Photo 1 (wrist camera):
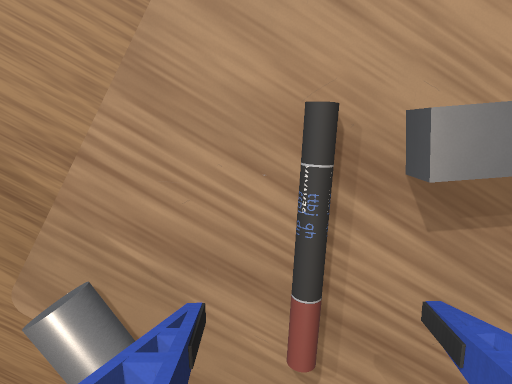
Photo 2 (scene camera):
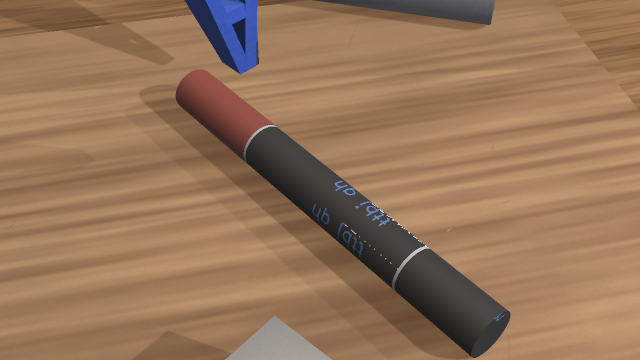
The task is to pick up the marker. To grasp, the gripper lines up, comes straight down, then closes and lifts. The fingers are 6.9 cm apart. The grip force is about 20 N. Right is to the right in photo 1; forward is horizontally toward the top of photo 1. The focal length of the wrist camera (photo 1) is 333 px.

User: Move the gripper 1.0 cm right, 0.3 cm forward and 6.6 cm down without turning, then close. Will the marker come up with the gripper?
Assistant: Yes.
